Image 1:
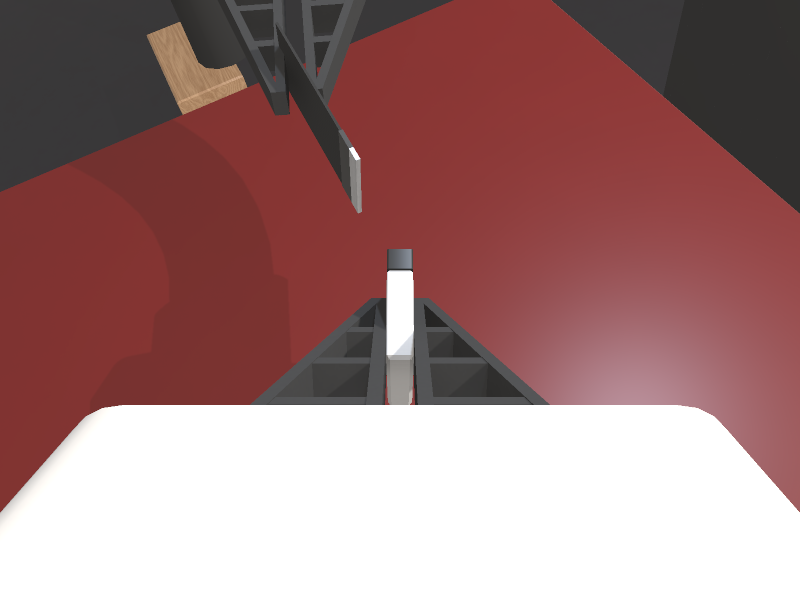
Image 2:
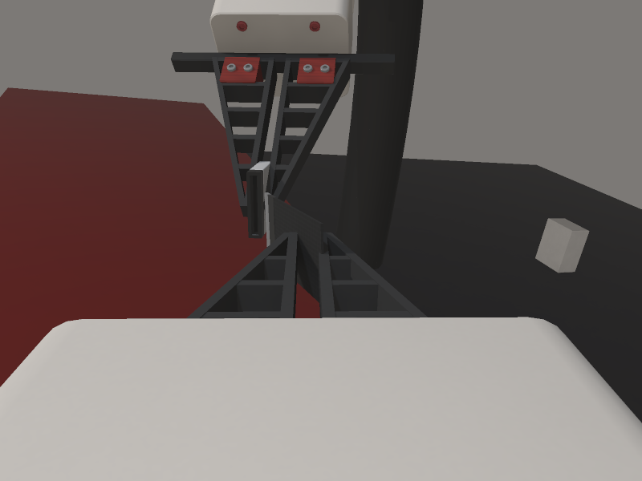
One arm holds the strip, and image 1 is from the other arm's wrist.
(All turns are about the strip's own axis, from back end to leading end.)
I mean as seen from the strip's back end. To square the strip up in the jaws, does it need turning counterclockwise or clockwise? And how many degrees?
Clockwise, 2°

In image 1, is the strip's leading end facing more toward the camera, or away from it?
Toward
